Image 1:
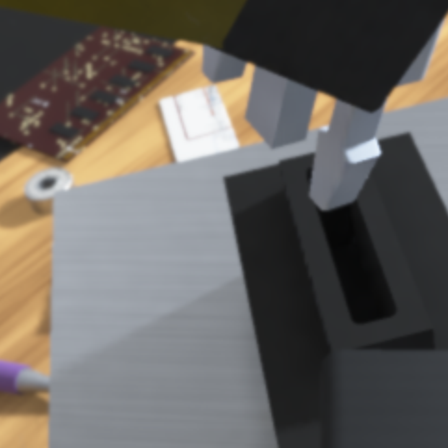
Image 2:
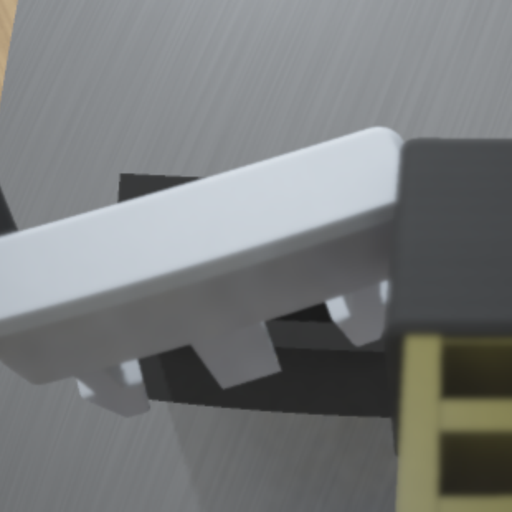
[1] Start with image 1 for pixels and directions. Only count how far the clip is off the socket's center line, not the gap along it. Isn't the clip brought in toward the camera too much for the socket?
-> Yes
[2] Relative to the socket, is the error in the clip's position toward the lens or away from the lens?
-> Toward the lens
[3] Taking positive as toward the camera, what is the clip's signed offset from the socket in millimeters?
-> +1.3 mm
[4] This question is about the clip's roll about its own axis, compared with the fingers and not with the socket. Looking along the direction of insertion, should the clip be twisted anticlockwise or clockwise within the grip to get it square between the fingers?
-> clockwise
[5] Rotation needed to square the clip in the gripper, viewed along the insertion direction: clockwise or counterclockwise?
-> Clockwise
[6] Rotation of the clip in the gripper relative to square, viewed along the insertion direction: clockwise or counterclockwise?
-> Counterclockwise
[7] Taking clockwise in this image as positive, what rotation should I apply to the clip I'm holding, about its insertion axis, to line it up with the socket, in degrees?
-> +23°
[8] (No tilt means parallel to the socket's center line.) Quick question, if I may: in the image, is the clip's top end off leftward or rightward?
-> It is off 20° rightward.
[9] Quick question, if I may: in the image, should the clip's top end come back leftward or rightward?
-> It should come back 20° leftward.
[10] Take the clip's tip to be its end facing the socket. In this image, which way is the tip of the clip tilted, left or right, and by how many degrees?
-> Left, 20 degrees
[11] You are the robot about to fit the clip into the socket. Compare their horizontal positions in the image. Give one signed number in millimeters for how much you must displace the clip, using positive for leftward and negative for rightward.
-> -7.9 mm
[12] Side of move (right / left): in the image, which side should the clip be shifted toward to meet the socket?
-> Right
